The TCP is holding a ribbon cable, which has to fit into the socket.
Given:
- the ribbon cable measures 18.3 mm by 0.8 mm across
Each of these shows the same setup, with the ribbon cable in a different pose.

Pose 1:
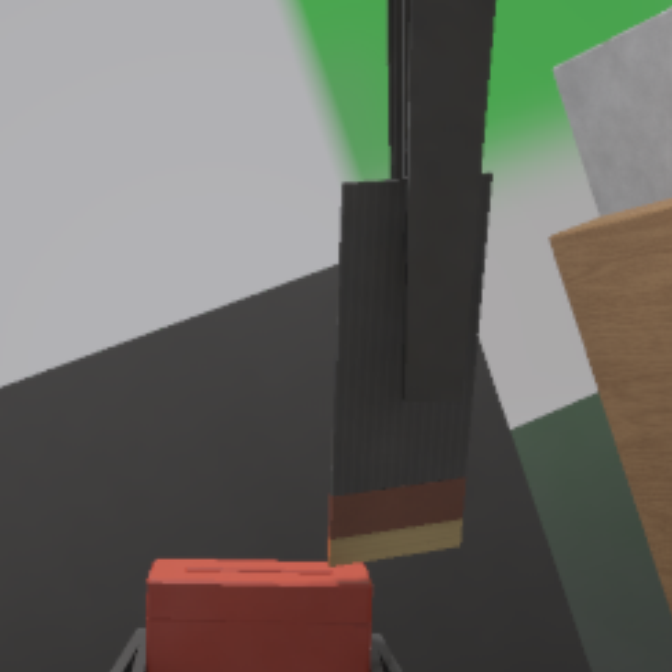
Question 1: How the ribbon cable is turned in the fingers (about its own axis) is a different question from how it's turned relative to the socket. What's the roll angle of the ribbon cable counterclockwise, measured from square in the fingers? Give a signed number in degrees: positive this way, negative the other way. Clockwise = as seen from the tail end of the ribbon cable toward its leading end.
18.6
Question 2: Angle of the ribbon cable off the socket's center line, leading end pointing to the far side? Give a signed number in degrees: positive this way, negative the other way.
16.9
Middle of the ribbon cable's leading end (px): [394, 555]
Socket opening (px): [259, 570]
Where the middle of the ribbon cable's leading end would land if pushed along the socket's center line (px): [393, 575]

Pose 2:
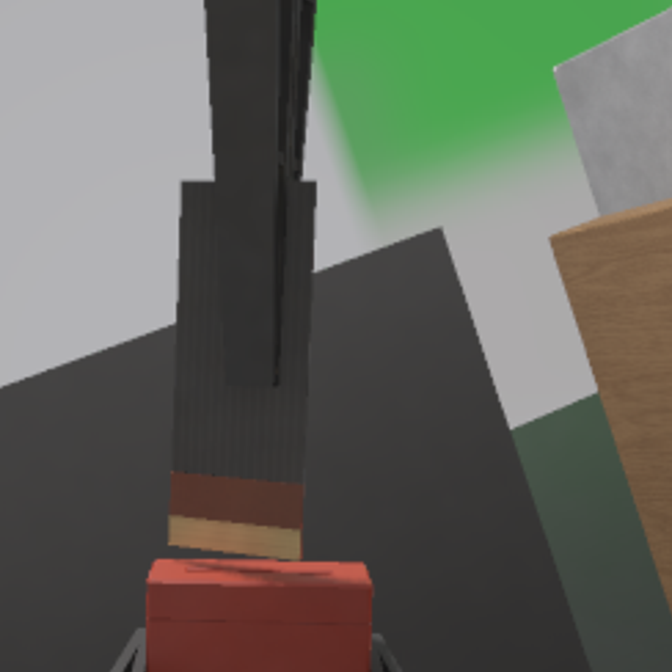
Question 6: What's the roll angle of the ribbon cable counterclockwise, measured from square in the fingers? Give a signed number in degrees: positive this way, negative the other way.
0.0
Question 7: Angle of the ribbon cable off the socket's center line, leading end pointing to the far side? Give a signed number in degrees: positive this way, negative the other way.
-0.1
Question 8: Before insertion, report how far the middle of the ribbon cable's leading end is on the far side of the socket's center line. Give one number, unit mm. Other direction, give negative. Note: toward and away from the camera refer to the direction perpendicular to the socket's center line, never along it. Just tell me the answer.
2.4
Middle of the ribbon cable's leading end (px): [233, 551]
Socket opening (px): [259, 570]
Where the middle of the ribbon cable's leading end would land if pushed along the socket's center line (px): [233, 565]

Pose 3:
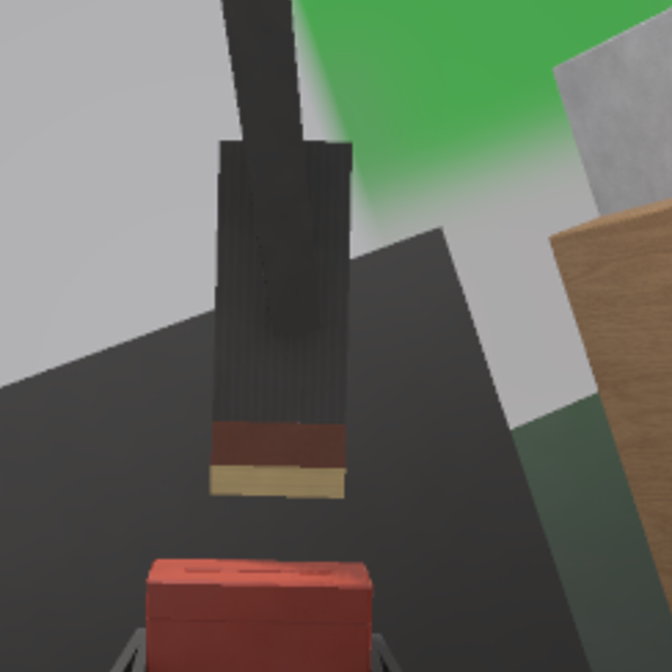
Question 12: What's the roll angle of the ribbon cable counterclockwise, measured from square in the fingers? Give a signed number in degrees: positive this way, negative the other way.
-2.3
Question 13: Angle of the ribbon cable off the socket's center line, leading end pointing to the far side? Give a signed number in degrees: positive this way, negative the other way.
-6.0
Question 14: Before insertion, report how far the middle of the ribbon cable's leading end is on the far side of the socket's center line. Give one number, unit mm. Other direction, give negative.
7.8
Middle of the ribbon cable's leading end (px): [277, 495]
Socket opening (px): [259, 570]
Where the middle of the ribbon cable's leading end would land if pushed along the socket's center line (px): [276, 556]

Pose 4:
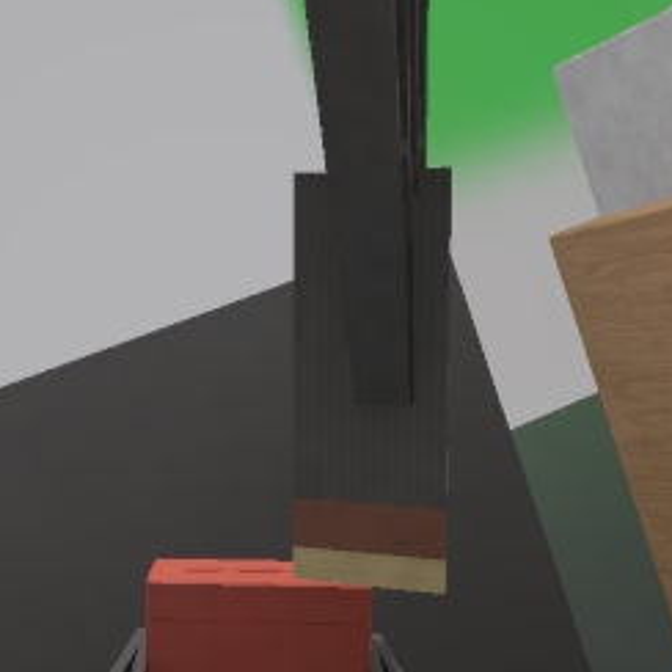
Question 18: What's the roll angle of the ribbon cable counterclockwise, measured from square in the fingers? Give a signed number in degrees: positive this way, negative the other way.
-0.1
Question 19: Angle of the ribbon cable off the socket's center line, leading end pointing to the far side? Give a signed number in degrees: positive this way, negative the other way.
1.6
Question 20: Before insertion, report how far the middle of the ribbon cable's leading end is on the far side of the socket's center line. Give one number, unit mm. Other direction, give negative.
-11.1
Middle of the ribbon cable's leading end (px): [367, 585]
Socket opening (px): [259, 570]
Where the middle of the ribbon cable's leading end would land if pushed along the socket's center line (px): [367, 598]

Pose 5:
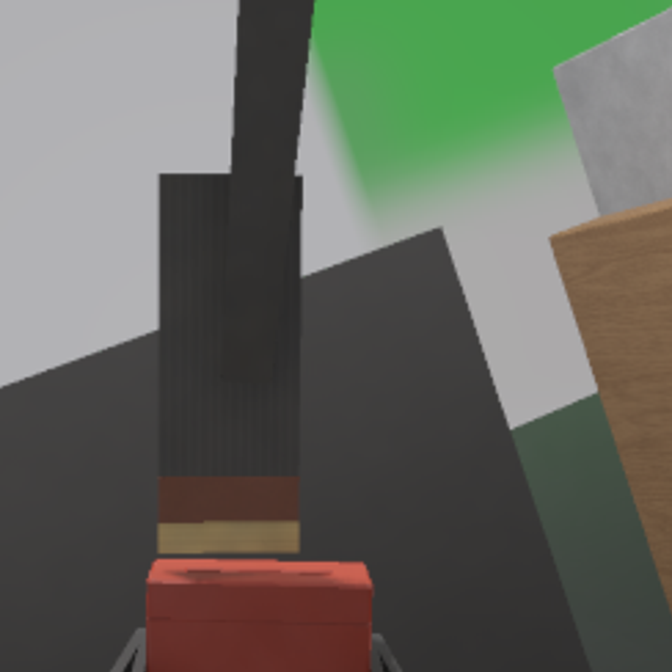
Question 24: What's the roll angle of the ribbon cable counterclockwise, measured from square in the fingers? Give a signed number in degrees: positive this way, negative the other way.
5.9
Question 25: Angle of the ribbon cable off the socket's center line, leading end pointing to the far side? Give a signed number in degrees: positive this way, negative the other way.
-0.1
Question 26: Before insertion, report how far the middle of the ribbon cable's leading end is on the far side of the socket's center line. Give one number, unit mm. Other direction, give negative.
0.1
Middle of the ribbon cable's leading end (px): [228, 551]
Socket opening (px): [259, 570]
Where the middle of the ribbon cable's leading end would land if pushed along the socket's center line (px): [228, 569]

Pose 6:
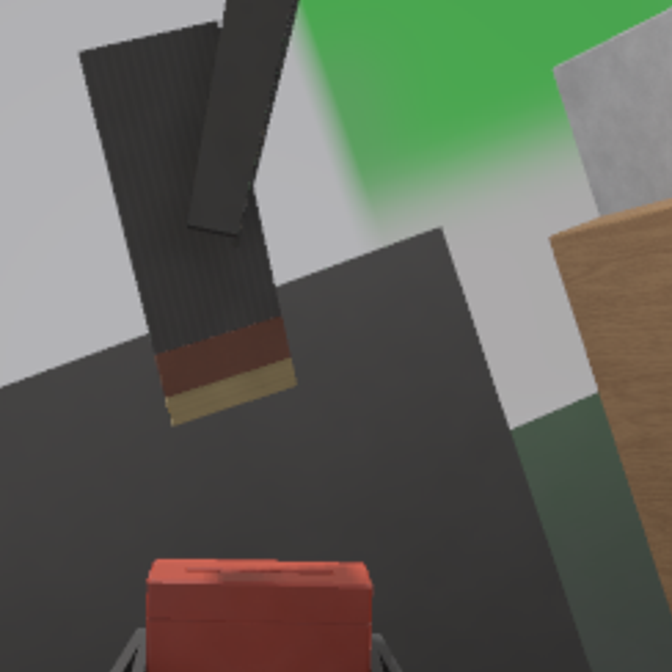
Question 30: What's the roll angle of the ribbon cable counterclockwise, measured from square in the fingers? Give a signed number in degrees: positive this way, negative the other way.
16.7
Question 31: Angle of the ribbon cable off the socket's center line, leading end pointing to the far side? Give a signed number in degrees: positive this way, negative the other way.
11.7
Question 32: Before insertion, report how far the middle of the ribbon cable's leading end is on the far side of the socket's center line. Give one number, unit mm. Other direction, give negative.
6.7
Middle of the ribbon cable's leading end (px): [235, 404]
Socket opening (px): [259, 570]
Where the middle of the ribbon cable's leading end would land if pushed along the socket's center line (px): [233, 557]

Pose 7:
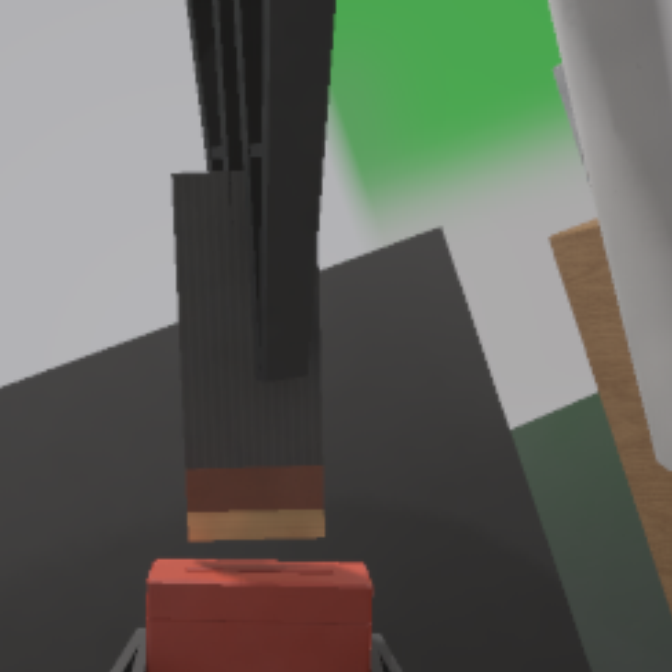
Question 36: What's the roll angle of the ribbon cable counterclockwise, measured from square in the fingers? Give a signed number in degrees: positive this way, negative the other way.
-30.0
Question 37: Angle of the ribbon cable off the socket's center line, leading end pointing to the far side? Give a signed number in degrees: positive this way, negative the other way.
6.1
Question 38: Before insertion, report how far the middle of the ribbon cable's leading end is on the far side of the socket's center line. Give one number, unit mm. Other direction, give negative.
4.8
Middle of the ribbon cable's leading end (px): [256, 538]
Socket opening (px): [259, 570]
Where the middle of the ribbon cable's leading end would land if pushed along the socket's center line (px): [256, 561]

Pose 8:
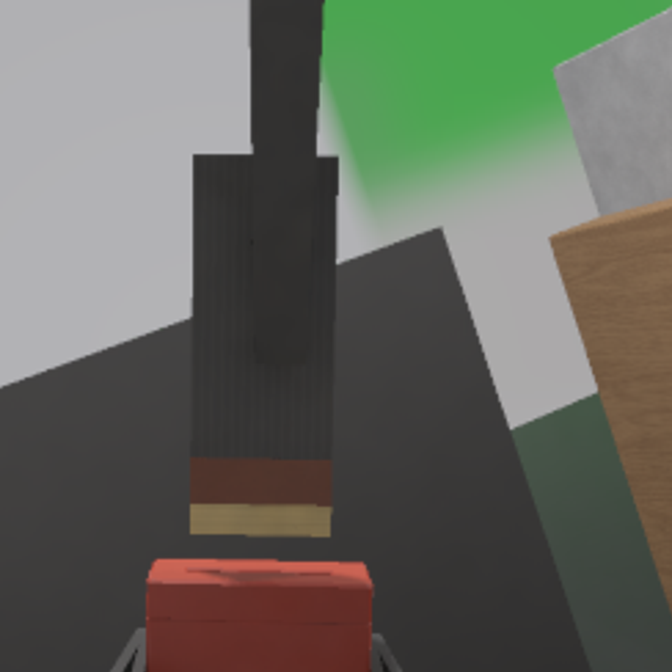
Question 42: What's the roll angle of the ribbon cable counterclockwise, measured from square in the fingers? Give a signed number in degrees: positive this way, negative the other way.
0.0
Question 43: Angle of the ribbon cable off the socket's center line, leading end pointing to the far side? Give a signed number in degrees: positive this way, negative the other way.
0.0
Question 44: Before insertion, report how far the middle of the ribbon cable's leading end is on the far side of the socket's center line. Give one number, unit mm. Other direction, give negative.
0.0
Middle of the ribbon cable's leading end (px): [260, 534]
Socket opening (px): [259, 570]
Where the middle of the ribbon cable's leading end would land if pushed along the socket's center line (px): [259, 570]
